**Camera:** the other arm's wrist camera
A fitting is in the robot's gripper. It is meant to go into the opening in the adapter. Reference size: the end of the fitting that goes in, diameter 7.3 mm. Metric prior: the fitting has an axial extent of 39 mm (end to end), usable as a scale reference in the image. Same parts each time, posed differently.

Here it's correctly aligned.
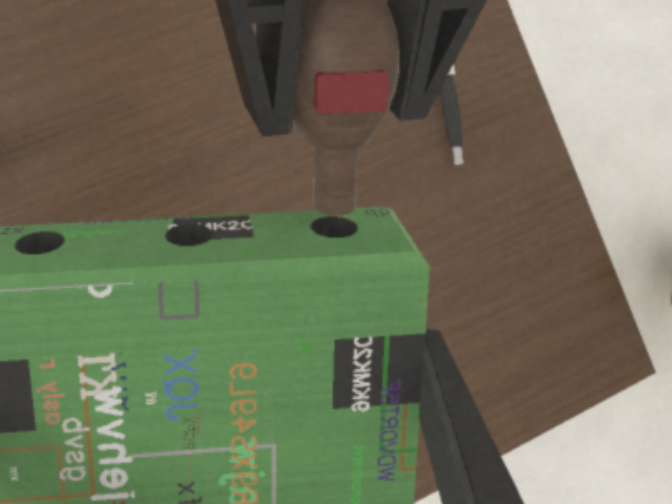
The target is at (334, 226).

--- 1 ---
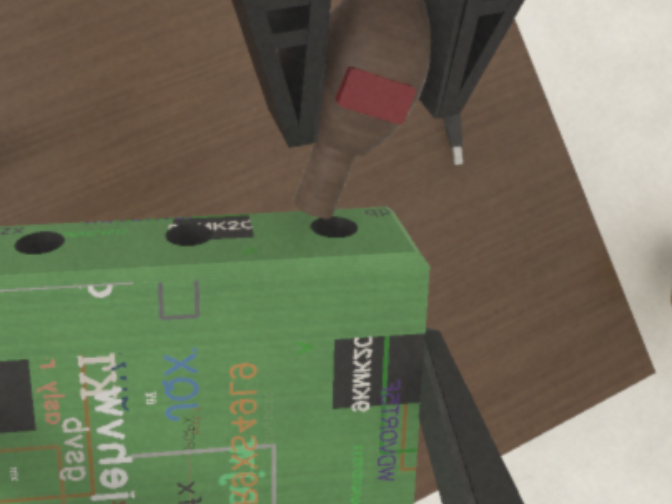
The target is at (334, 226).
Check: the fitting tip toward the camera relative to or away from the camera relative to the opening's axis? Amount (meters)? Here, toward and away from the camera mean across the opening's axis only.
0.001 m toward
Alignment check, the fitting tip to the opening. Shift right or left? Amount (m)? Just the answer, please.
0.004 m right
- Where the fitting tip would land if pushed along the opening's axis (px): (312, 229)
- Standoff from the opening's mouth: 0.004 m

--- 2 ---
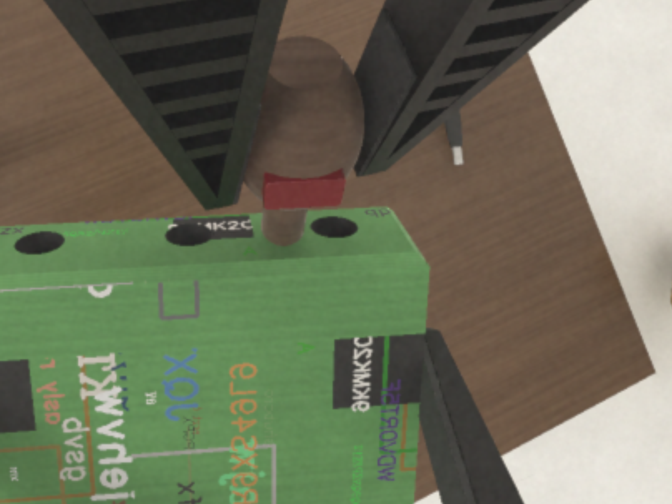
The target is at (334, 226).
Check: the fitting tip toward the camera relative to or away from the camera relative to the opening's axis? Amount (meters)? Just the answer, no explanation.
0.005 m toward
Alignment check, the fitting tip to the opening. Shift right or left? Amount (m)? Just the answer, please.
0.009 m right
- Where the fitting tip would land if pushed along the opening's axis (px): (282, 238)
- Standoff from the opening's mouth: 0.002 m

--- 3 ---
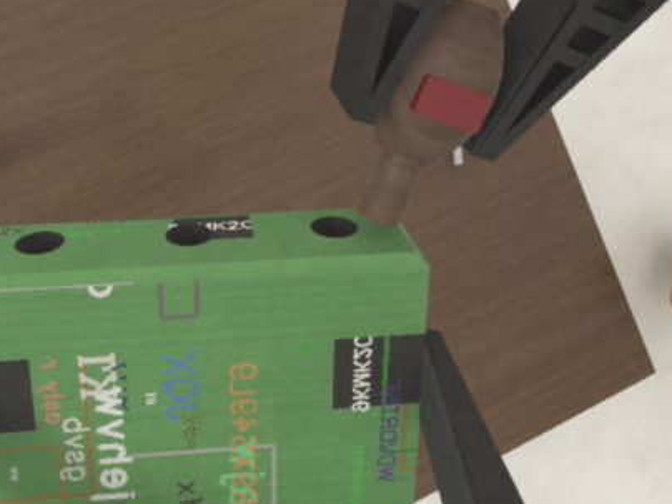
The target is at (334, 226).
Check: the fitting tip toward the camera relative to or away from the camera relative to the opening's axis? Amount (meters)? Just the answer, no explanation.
0.001 m toward
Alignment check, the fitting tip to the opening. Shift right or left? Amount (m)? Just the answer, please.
0.007 m left
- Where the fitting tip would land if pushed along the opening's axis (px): (375, 233)
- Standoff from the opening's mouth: 0.003 m

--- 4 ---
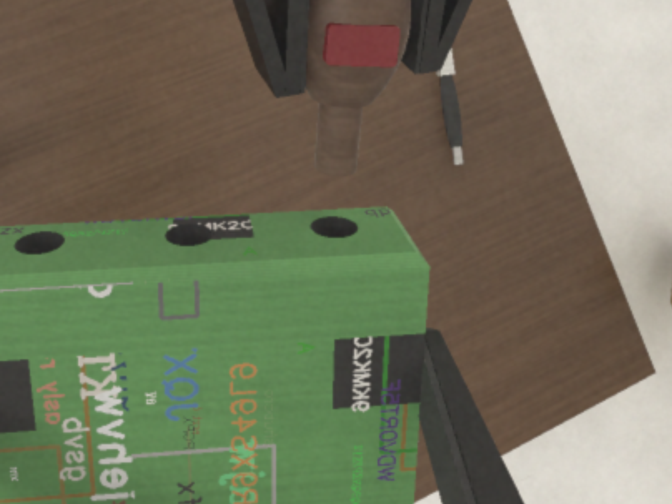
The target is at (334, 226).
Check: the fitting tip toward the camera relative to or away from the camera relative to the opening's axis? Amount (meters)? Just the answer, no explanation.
0.000 m
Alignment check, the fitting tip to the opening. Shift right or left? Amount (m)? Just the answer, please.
0.000 m
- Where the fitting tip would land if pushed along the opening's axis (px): (333, 226)
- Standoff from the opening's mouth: 0.011 m
